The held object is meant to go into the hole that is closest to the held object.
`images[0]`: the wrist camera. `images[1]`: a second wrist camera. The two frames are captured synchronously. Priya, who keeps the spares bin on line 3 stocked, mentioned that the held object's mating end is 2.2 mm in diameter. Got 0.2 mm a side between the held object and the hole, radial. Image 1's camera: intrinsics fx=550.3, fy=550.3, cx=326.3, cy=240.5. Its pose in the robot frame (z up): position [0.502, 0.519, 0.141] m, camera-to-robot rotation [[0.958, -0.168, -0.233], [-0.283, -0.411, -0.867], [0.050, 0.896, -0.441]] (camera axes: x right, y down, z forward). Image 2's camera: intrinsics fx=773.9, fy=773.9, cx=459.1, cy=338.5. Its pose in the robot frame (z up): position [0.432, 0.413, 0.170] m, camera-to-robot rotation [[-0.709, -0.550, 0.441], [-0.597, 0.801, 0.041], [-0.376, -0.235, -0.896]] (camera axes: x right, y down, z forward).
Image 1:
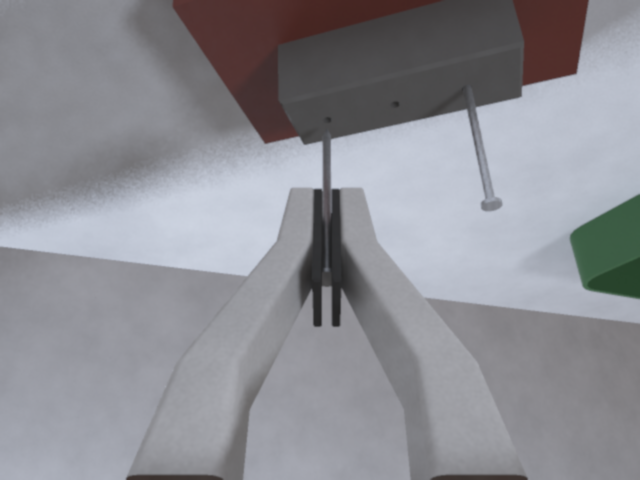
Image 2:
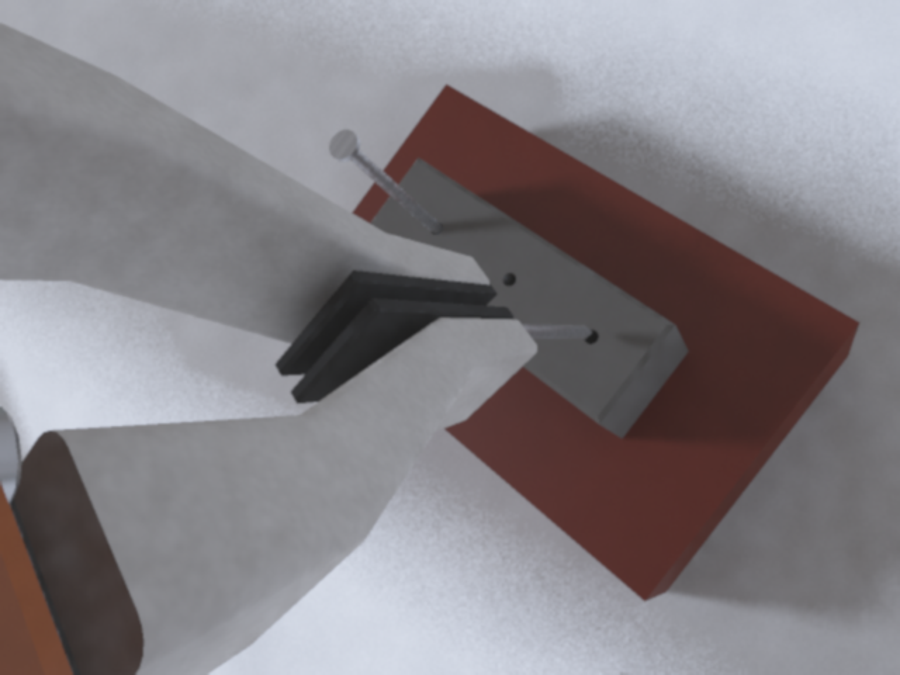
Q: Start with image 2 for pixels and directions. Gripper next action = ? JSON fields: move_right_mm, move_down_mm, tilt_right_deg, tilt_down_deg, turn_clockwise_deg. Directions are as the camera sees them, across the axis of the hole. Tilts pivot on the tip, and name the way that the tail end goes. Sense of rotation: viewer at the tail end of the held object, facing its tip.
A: {"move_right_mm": -0.6, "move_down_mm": 0.1, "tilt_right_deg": 13, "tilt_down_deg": -12, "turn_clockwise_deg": 0}
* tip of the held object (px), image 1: (326, 129)
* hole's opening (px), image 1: (327, 120)
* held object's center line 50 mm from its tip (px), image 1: (326, 271)
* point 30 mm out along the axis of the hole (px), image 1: (333, 218)
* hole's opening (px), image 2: (591, 336)
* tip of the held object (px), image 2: (591, 332)
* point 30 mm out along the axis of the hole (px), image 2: (539, 282)
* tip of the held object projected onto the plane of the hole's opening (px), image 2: (594, 336)
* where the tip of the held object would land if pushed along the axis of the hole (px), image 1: (326, 121)
